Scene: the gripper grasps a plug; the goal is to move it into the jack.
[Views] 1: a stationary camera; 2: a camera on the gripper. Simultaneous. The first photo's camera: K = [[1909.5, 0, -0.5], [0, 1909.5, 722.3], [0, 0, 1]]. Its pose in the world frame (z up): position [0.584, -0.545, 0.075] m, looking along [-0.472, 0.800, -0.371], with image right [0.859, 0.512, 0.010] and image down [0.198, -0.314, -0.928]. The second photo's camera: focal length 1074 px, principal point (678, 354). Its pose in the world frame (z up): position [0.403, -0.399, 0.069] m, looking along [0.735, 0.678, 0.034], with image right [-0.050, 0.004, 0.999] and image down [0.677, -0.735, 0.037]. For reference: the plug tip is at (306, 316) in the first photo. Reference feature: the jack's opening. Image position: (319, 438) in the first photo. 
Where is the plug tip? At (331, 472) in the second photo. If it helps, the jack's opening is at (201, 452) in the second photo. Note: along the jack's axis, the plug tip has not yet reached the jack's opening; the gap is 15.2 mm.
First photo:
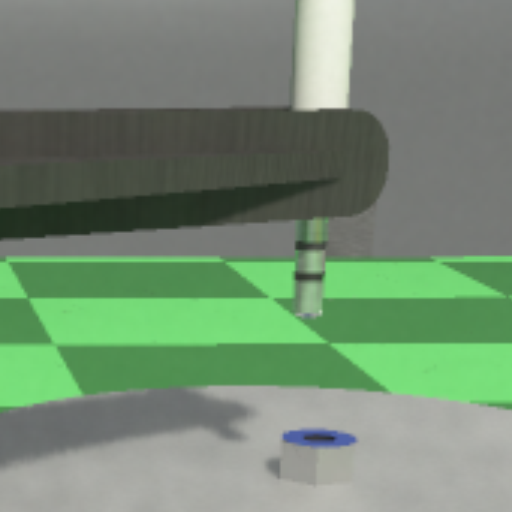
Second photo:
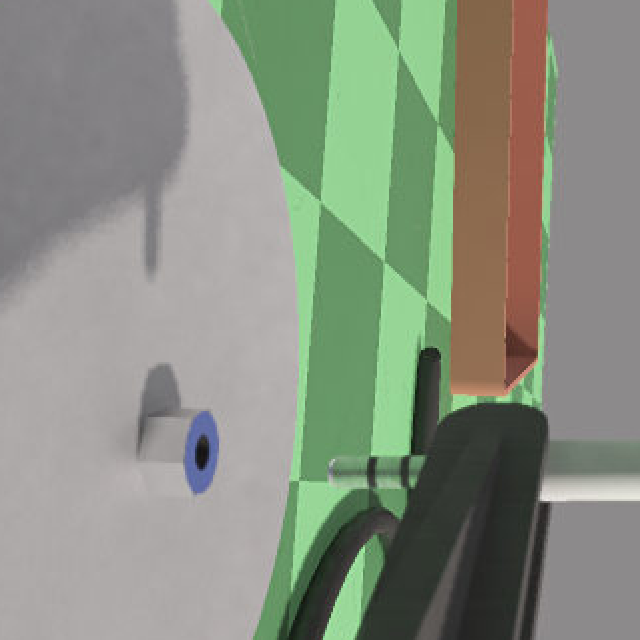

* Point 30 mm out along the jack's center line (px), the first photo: (337, 185)
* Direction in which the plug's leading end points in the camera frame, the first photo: [0.00, 0.94, 0.33]
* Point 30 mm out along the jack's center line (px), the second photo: (474, 461)
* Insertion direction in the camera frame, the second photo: [-1.00, -0.04, -0.03]
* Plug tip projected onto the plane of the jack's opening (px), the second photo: (189, 467)
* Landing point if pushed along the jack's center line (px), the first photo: (298, 441)
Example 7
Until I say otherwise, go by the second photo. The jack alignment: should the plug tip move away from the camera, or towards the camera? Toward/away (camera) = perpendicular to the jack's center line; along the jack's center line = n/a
Away
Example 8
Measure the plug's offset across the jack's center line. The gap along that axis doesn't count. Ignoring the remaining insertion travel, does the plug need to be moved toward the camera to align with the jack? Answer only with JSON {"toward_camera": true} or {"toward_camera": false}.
{"toward_camera": false}
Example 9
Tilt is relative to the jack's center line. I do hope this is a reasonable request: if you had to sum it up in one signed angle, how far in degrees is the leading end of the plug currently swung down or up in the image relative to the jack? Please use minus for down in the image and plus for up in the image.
-2.4°
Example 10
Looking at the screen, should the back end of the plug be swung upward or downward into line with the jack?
downward
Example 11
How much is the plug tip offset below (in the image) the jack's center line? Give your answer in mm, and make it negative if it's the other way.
2
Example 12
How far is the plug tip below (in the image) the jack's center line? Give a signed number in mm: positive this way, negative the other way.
2
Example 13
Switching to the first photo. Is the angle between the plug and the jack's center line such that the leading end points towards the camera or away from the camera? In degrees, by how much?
2.3° towards
